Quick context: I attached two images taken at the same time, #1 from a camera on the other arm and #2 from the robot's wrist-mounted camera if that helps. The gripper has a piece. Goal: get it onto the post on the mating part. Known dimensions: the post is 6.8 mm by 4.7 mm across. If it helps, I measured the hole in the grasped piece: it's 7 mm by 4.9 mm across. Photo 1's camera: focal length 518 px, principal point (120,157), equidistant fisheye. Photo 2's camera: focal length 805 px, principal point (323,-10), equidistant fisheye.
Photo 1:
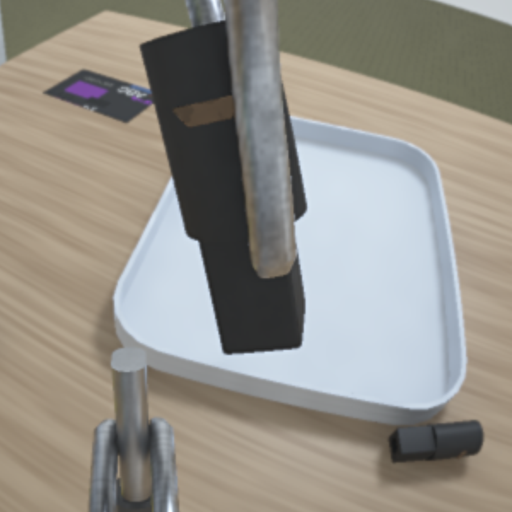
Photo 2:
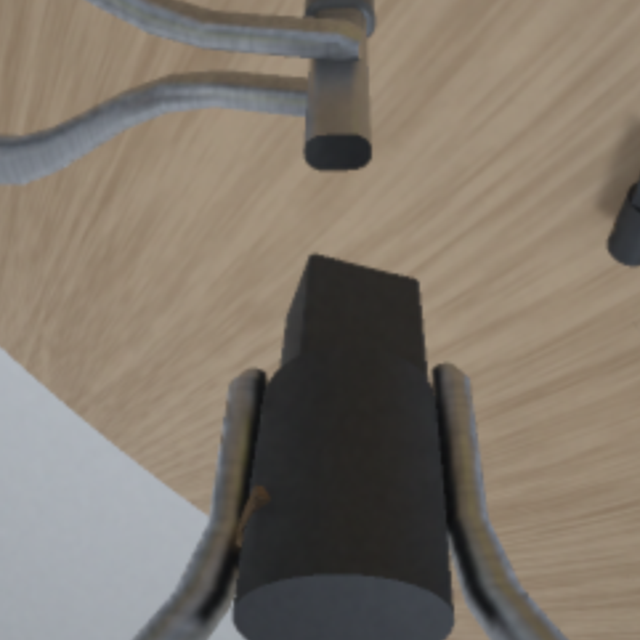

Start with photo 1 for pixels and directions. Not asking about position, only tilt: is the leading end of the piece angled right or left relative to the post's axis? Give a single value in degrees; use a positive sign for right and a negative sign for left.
+11.1

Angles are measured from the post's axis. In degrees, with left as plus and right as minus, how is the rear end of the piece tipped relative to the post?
+11.1°

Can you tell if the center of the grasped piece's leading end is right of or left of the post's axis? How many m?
right, 0.0191 m

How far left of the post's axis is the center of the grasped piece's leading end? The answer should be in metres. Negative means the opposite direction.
-0.0191

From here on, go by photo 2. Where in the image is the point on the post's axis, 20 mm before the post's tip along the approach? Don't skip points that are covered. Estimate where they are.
(335,310)

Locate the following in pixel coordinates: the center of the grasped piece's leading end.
(351,300)

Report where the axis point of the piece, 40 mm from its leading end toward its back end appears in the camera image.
(343,618)

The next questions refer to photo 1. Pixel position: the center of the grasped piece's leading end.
(267,328)

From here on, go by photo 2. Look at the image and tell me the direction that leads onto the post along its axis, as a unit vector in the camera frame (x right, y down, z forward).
[0.02, -0.47, 0.88]

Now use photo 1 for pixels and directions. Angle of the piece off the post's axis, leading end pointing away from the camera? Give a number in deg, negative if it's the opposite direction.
+1.6

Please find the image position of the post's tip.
(128,359)

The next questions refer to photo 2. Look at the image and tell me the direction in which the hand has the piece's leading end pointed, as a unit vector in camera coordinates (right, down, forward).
[0.04, -0.29, 0.96]

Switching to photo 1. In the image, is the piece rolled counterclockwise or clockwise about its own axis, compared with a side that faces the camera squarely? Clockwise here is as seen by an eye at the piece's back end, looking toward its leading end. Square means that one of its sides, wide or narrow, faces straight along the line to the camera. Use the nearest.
clockwise

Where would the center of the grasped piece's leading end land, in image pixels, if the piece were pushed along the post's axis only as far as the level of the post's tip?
(266,347)

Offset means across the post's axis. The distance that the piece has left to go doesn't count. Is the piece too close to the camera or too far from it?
Too far

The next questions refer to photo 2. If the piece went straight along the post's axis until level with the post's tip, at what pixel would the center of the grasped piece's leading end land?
(351,280)

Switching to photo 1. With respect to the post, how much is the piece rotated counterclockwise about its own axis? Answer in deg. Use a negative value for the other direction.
-19.9

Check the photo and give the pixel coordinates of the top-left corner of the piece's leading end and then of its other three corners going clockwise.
(237,310), (306,302), (302,349), (221,356)

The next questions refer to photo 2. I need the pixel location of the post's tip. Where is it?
(337,153)

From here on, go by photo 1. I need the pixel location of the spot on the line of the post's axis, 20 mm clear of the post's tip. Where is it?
(120,219)

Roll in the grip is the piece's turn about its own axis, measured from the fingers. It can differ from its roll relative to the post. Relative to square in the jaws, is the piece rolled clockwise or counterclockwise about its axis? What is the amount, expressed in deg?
clockwise, 20.0°

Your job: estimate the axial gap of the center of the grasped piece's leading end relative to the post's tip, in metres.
0.0030 m

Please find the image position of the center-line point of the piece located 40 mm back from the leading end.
(204,35)

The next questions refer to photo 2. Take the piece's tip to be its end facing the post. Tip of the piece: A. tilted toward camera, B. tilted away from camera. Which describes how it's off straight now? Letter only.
B
